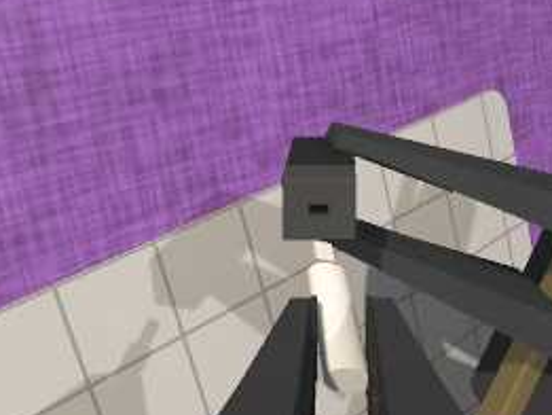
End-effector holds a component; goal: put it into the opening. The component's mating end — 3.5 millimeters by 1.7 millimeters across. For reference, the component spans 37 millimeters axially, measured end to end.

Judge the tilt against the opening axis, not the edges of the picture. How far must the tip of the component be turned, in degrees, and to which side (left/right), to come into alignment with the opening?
8.4 degrees, right
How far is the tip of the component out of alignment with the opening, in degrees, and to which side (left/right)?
8.4 degrees, left
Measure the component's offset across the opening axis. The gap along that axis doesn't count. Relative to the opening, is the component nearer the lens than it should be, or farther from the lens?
Farther
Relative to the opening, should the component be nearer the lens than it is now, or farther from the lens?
Nearer
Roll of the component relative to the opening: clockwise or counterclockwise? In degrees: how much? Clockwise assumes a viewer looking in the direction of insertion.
Can't tell exactly from this view: probably between 29.0 deg clockwise and 2.0 deg counterclockwise. A closer look or another angle would help.
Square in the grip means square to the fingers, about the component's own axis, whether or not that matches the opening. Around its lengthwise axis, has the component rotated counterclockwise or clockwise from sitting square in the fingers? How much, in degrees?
Can't tell exactly from this view: probably between 32.0 deg clockwise and 1.0 deg clockwise. A closer look or another angle would help.
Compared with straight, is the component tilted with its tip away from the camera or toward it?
It's tilted with its tip toward the camera.
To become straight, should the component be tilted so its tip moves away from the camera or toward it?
It should be tilted so its tip moves away from the camera.
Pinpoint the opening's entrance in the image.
(319, 210)
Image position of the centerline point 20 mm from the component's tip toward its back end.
(333, 309)
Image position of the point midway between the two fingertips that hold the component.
(341, 330)
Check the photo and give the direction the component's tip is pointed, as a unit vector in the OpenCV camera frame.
[-0.11, -0.46, 0.88]
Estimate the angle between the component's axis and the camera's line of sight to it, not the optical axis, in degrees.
33.2
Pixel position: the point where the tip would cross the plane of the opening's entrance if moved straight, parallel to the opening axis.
(322, 226)
